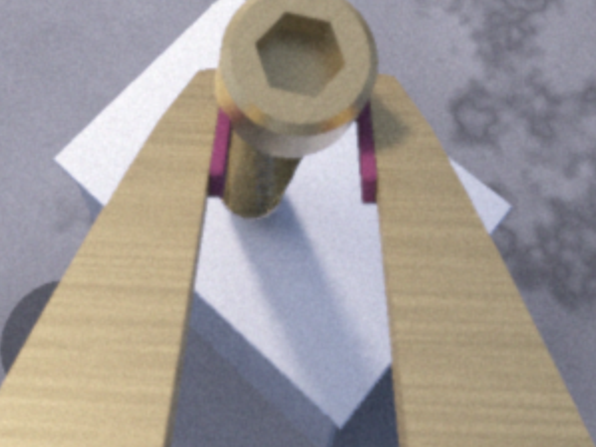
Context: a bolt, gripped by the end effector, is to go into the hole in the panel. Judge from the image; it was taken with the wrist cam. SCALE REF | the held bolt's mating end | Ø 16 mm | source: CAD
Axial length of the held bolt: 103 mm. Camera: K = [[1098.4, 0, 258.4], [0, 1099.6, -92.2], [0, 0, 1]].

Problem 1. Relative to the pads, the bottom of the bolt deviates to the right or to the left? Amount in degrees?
Left, 6°
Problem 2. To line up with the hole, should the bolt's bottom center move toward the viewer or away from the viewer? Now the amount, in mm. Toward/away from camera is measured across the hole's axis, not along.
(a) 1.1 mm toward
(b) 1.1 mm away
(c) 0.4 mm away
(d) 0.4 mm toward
b
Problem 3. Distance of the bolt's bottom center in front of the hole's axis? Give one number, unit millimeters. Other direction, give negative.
1.1
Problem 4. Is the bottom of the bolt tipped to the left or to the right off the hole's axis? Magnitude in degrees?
Left, 5°
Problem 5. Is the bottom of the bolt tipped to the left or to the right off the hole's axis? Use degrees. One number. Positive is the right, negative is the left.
-5
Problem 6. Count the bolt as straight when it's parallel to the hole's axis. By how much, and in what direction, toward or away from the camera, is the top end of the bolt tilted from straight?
10° toward the camera
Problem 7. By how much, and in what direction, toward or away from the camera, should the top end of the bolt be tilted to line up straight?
10° away from the camera
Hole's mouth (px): (251, 186)
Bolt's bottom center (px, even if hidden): (250, 185)
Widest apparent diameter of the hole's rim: 68 px
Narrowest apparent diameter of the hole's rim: 66 px
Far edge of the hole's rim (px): (249, 154)
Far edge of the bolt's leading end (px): (249, 155)
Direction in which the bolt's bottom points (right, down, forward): [-0.08, 0.42, 0.90]
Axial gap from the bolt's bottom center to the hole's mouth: 3.6 mm
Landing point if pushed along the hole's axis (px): (250, 191)
